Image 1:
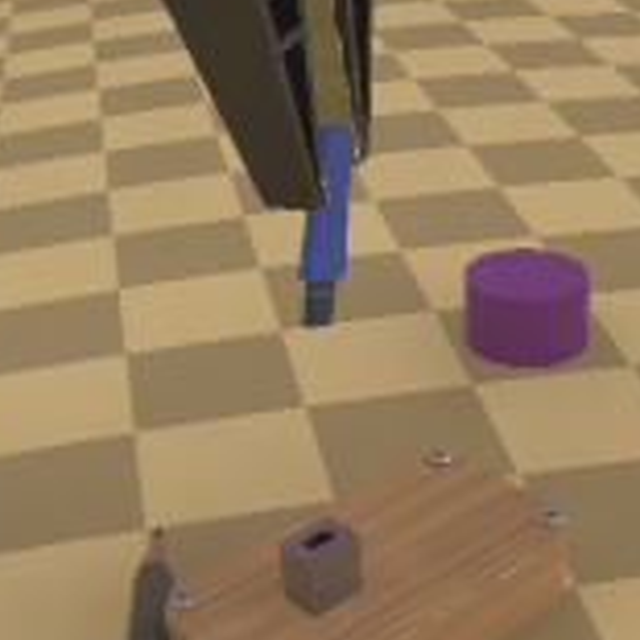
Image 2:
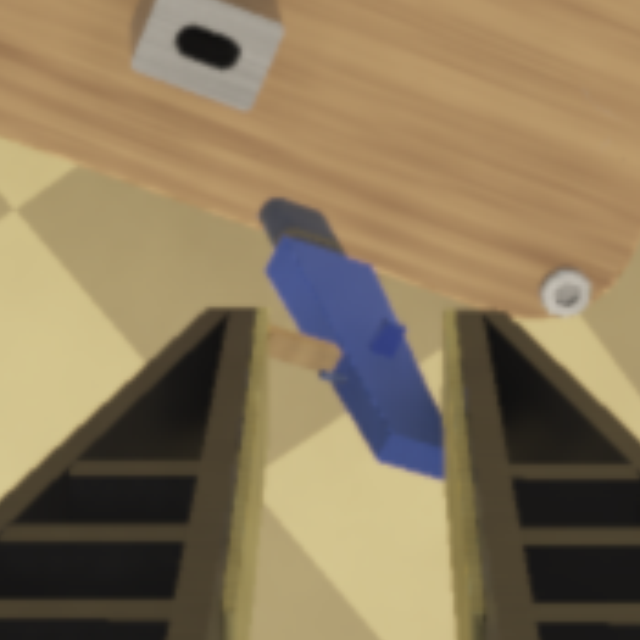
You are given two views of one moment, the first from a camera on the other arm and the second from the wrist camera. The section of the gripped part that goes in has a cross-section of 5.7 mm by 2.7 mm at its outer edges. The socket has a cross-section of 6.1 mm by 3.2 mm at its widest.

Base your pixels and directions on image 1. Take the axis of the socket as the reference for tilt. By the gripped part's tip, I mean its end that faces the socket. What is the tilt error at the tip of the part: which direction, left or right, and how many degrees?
Left, 9°

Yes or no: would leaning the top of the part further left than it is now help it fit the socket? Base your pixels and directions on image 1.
yes

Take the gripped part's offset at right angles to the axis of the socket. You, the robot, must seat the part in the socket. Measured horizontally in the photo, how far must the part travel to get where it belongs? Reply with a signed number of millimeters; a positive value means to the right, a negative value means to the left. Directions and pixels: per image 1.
-2.6 mm

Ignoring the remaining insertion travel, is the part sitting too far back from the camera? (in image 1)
Yes.

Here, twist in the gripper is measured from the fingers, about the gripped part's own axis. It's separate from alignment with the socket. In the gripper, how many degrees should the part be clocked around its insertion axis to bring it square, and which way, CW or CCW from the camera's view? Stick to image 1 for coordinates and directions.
27° CCW

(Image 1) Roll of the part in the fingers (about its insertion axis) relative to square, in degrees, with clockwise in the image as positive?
27°

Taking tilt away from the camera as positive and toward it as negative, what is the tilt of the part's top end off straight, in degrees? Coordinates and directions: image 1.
+6°
